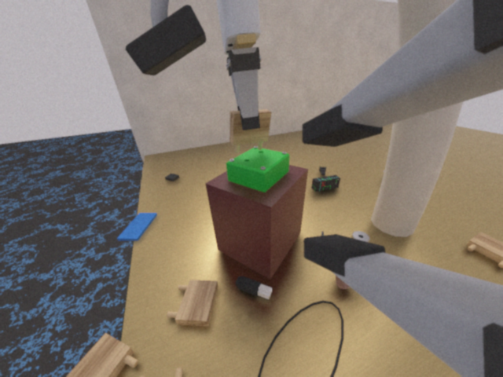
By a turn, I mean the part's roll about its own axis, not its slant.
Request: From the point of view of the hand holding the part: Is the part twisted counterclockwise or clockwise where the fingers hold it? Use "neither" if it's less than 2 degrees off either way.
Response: Counterclockwise
